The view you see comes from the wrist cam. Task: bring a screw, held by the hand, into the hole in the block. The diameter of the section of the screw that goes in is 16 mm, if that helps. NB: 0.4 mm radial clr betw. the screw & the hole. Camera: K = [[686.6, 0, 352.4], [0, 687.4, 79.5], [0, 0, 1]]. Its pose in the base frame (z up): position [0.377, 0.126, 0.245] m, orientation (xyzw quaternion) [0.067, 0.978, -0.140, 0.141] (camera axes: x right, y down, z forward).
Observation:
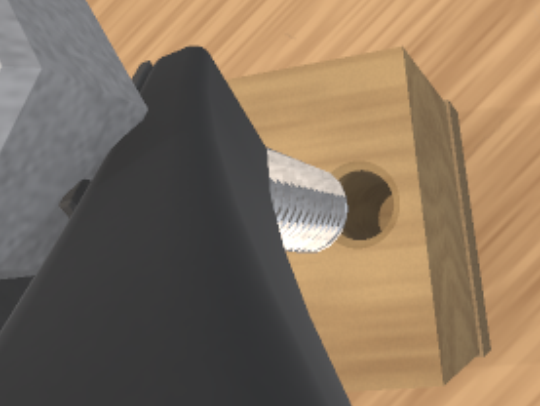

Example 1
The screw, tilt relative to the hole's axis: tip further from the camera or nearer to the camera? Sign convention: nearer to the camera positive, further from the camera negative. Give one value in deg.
1
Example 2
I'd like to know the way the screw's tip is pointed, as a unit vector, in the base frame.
[-0.02, 0.01, -1.00]
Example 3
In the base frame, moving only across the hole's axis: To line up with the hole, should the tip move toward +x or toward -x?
+x
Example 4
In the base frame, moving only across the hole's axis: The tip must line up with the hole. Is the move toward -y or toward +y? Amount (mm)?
4.7 mm -y
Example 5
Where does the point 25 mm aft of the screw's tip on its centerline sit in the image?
[248, 195]
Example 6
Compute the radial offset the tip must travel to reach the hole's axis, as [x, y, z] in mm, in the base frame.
[1.8, -4.7, 0.0]
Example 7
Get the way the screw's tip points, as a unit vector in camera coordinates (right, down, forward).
[0.31, 0.26, 0.91]
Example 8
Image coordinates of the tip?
[309, 210]
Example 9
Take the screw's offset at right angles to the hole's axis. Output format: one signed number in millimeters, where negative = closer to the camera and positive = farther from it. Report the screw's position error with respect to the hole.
-3.4
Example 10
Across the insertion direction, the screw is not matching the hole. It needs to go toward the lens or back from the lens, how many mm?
Back from the lens, 3.4 mm.
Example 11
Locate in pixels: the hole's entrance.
[357, 204]
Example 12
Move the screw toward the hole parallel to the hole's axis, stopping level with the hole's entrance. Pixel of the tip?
[366, 223]
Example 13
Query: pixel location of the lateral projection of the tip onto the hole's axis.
[298, 185]
